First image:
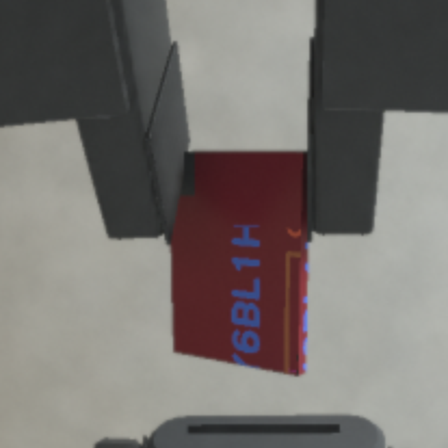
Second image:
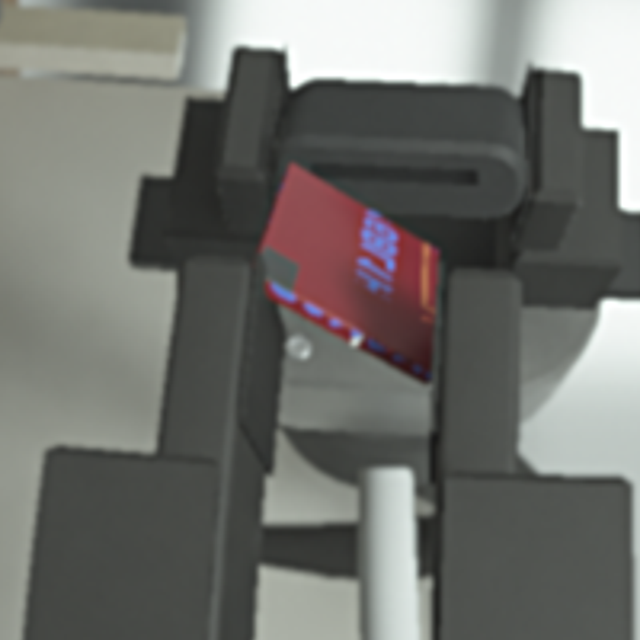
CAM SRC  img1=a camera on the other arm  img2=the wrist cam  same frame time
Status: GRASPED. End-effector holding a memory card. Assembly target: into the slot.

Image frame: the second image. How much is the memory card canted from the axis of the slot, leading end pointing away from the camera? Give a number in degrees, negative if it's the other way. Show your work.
If it were straight, the memory card would be seen about 37° from end-on
It's seen about 25° from end-on
Its rear end leans 37 - 25 = 12° towards the camera, so its leading end points away from the camera
Final answer: 12

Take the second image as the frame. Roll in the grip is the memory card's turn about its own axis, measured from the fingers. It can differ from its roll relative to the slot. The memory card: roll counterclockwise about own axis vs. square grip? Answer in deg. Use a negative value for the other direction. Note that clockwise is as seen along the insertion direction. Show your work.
Across its leading end, its midline runs from [287, 168] to [434, 256]
Square in the fingers, that would run from [275, 209] to [448, 216]
So it's rolled about 31° clockwise
Final answer: -31

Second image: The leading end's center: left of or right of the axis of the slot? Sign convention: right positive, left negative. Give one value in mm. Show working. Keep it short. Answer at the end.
Leading end at [361, 213], slot at [394, 174]
Gap along the axis ≈ 11.4 mm
Pushed straight in, it lands at [369, 166]
Its miss has a component of 25.9 px left
Scale that way ≈ 6.83 px/mm
Offset = 25.9 / 6.83 = 3.8 mm
Final answer: -3.8

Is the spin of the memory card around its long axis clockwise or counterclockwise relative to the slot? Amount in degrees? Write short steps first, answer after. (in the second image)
Across its leading end, its midline runs from [287, 168] to [434, 256]
Matched to the slot, that would run from [275, 209] to [448, 216]
So it's rolled about 32° clockwise
Final answer: clockwise, 32°

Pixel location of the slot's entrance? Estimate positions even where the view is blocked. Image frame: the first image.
[262, 429]

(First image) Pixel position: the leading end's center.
[236, 362]

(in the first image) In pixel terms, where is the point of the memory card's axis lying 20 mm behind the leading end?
[235, 231]

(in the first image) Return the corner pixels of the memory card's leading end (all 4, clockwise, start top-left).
[173, 353], [181, 350], [306, 373], [298, 377]

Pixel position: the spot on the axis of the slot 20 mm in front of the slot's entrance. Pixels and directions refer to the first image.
[257, 314]

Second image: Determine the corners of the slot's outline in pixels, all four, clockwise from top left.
[310, 162], [478, 170], [477, 186], [311, 178]

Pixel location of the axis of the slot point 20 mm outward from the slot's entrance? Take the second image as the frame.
[383, 261]

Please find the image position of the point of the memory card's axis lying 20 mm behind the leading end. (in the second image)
[350, 281]

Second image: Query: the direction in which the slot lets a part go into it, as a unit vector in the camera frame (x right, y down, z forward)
[-0.04, -0.61, 0.79]

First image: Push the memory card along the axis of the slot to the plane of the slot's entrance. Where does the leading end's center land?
[240, 424]
